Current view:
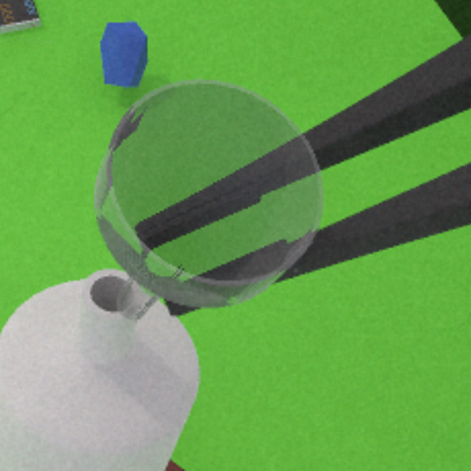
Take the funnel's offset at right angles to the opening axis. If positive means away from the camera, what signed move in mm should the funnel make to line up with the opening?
+3.4 mm

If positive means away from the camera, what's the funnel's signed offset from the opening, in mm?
-3.4 mm

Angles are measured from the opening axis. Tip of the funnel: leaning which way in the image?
Left

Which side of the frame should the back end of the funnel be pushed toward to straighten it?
Left

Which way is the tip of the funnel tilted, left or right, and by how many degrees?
Left, 8.2 degrees

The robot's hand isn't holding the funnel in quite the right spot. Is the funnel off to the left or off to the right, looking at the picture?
It's off to the right.

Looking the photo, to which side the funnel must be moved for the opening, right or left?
Left

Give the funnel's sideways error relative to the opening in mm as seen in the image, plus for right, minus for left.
+5.0 mm

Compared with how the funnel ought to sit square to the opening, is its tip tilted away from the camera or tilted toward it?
Away from the camera

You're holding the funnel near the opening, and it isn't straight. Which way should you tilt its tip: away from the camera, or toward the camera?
toward
